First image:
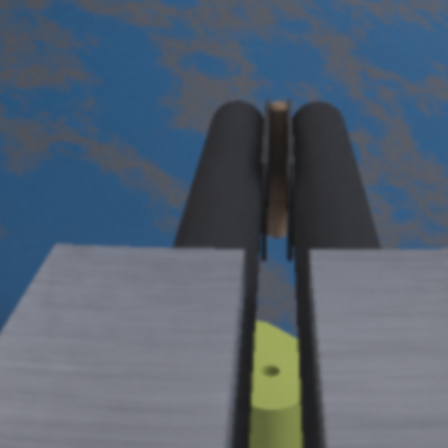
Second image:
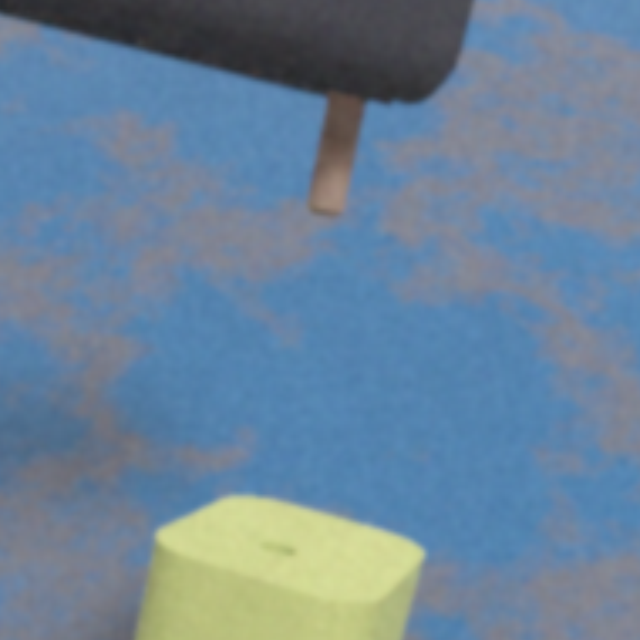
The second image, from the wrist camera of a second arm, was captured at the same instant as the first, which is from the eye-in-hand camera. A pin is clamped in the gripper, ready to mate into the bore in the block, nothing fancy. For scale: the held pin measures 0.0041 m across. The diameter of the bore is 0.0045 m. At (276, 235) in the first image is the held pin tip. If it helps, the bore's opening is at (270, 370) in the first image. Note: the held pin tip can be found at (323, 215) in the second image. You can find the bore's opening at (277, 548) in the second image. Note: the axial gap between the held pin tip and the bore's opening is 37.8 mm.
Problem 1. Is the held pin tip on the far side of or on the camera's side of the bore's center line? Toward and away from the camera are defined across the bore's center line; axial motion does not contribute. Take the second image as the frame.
Camera's side

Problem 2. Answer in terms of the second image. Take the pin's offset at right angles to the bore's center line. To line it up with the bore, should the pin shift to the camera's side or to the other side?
the other side
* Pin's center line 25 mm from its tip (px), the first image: (278, 123)
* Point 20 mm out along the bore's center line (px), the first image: (270, 298)
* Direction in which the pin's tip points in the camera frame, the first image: [-0.02, 0.96, 0.28]
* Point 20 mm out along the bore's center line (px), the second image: (316, 381)
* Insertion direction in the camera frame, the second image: [-0.19, 0.93, 0.32]
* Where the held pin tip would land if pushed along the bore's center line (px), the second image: (248, 550)
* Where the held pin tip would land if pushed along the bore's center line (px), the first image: (274, 381)

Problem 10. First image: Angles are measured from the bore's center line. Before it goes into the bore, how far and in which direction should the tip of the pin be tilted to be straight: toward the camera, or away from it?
2° toward the camera

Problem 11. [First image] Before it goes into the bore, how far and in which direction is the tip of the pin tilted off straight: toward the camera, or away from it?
2° away from the camera

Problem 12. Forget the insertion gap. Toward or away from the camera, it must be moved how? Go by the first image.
Away from the camera

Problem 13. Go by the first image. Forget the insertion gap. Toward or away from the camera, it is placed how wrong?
Too much toward the camera

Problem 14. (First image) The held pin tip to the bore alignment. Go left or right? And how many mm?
Left, 1.1 mm

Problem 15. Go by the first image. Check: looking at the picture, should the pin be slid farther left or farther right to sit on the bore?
Farther left
